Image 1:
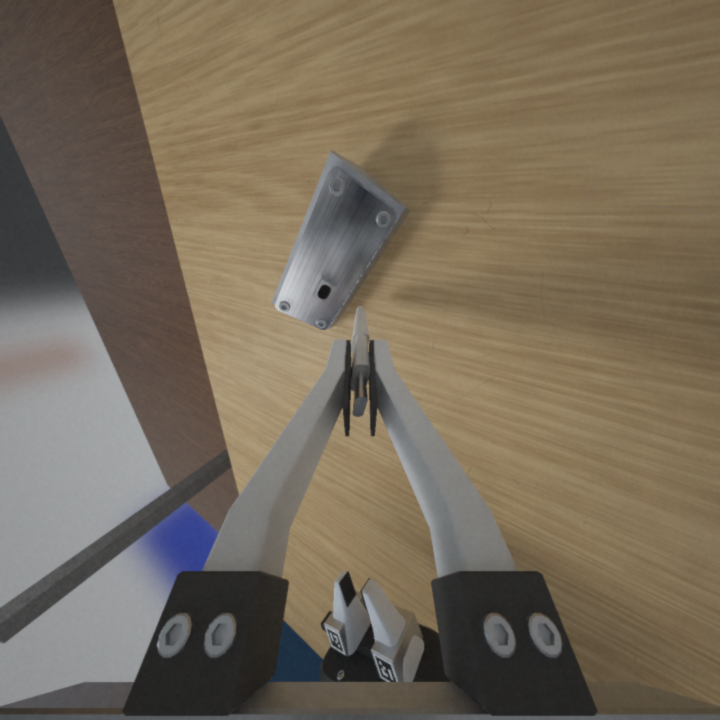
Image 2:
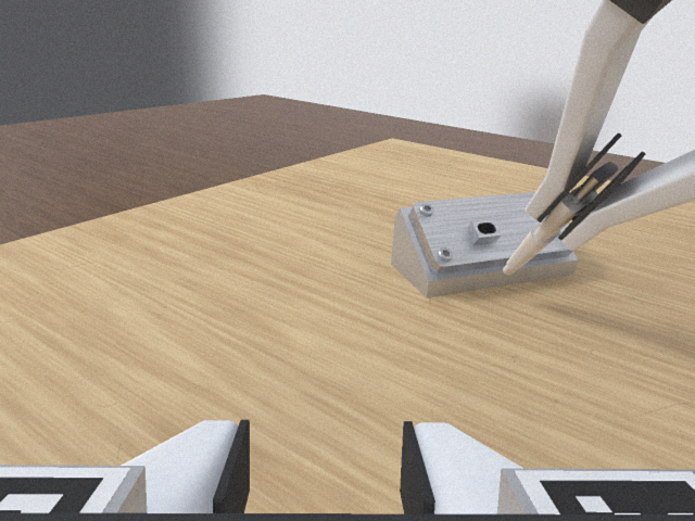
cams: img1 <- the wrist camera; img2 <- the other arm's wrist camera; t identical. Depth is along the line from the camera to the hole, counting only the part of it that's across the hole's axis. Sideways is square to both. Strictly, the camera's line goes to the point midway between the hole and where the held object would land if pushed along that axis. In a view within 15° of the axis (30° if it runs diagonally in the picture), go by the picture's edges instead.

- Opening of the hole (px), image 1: [324, 292]
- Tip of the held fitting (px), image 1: [359, 311]
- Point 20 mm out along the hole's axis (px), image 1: [320, 311]
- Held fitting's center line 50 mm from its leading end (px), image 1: [359, 373]
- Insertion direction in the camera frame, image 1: [0.00, -0.70, 0.71]
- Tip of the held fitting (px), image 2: [509, 269]
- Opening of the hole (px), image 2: [486, 228]
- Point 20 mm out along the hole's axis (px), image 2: [507, 202]
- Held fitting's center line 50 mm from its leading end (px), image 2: [574, 202]
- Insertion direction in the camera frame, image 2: [-0.26, 0.51, 0.82]
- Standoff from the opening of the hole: 2 mm
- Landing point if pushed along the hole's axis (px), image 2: [507, 271]
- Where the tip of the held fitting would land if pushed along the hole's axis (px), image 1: [359, 309]
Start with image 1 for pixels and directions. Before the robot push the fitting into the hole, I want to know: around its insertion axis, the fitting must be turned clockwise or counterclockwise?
Clockwise
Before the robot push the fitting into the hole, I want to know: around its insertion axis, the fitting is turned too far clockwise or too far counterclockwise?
Too far counterclockwise
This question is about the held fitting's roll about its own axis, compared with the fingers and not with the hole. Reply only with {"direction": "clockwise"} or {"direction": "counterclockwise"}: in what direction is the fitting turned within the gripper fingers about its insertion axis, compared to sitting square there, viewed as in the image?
{"direction": "clockwise"}
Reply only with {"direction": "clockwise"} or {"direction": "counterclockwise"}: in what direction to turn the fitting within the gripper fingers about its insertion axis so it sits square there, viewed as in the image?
{"direction": "counterclockwise"}
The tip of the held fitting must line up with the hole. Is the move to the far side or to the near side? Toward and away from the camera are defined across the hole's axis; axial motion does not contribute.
Near side
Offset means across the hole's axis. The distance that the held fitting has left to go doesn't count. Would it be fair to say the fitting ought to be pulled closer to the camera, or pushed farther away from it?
pulled
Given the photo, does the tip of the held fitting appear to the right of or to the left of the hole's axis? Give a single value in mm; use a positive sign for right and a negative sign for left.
22
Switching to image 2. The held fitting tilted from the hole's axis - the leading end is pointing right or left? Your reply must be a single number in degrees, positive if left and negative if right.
0
